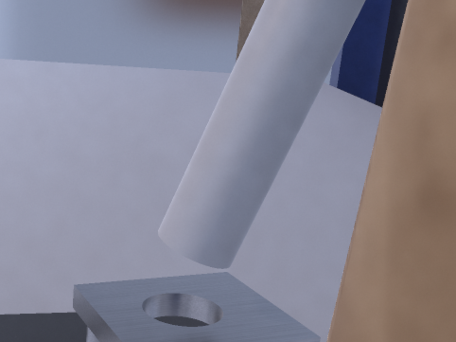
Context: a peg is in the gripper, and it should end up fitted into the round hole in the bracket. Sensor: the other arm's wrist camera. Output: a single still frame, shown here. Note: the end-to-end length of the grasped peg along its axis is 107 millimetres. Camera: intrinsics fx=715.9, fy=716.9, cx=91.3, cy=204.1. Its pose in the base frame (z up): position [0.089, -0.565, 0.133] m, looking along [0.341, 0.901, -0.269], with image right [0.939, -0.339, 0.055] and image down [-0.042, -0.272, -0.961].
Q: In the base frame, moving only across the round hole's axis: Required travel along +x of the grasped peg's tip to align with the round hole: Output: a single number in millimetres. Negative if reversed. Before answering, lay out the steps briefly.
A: Move right ≈ -1.6 mm, along [0.87, -0.49, 0.00]
Move to the far side ≈ -6.5 mm, along [0.49, 0.87, 0.00]
x: -1.6 × 0.87 + -6.5 × 0.49 = -4.6 mm
So: -4.6

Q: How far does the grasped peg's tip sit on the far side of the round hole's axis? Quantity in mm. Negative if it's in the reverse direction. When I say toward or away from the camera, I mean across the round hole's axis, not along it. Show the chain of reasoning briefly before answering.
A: Lower end at (194, 247), round hole at (182, 309)
Gap along the axis ≈ 16.2 mm
Pushed straight in, it lands at (189, 300)
Its miss has a component of 9.0 px to the far side
Scale that way ≈ 1.38 px/mm
Offset = 9.0 / 1.38 = 6.5 mm
So: 6.5

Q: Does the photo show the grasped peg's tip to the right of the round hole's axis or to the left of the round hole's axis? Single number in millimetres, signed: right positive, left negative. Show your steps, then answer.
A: Lower end at (194, 247), round hole at (182, 309)
Gap along the axis ≈ 16.2 mm
Pushed straight in, it lands at (189, 300)
Its miss has a component of 5.7 px right
Scale that way ≈ 3.55 px/mm
Offset = 5.7 / 3.55 = 1.6 mm
So: 1.6

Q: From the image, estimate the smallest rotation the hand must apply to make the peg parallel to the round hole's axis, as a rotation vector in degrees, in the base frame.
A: [-9, -17, 0]

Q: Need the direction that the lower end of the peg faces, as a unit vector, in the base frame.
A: [-0.28, 0.16, -0.95]

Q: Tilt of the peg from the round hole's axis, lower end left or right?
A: Left

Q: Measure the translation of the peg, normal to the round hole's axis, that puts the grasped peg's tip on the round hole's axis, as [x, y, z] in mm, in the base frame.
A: [-4.6, -4.9, 0.0]

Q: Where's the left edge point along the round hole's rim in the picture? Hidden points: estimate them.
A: (142, 304)

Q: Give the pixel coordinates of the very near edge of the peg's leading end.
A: (193, 260)

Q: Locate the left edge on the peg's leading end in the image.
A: (157, 231)

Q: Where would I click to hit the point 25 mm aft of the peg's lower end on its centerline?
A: (232, 168)

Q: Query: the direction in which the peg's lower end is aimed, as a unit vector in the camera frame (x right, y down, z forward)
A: [-0.37, 0.88, 0.30]

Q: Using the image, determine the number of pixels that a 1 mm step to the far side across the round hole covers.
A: 1.4

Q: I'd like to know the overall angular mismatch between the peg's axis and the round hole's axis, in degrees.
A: 19
